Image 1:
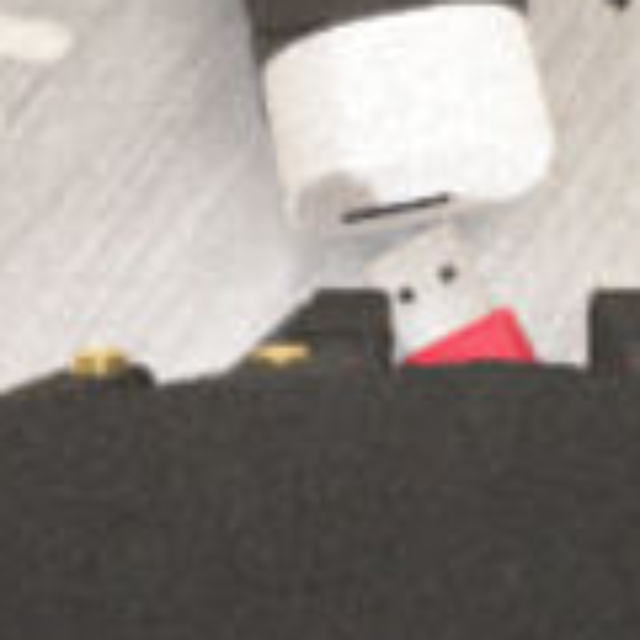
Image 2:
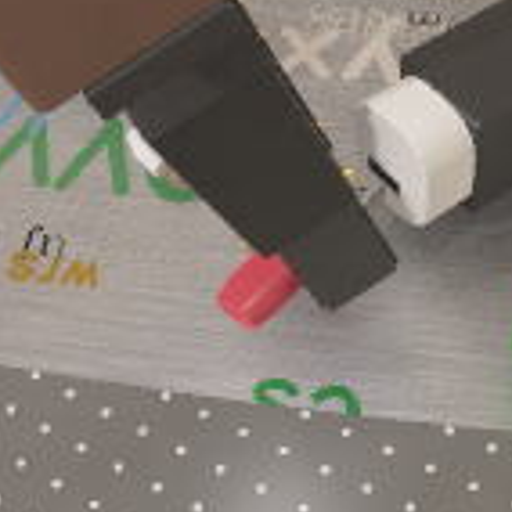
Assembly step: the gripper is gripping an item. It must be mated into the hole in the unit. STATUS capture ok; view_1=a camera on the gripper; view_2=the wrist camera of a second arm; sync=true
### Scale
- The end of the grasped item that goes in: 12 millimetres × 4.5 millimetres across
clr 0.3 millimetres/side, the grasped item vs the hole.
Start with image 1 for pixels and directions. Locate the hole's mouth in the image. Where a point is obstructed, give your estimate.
(396, 208)

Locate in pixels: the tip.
(405, 244)

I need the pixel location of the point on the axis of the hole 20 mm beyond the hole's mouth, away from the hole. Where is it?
(432, 372)

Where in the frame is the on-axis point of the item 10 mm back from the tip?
(444, 320)

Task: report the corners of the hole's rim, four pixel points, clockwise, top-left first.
(344, 213), (449, 192), (446, 202), (344, 223)

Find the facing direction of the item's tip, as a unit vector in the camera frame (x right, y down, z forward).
[-0.46, -0.85, 0.25]

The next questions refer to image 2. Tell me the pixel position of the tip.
(367, 177)

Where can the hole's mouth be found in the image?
(383, 175)

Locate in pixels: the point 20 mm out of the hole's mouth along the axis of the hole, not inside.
(323, 212)

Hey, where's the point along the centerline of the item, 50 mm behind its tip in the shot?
(242, 306)

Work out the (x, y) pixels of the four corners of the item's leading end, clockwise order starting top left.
(349, 162), (385, 181), (386, 192), (350, 174)

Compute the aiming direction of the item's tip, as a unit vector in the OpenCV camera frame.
[0.61, -0.61, 0.50]

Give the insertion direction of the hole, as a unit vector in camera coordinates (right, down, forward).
[0.79, -0.48, 0.39]

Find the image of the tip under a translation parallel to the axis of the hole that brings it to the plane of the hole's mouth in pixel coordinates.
(383, 168)

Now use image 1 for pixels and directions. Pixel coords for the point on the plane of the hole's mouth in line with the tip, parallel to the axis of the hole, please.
(396, 202)

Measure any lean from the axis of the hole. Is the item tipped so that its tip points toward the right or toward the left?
Its tip points toward the left.

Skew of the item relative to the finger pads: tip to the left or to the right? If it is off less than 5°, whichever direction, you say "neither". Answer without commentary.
Left
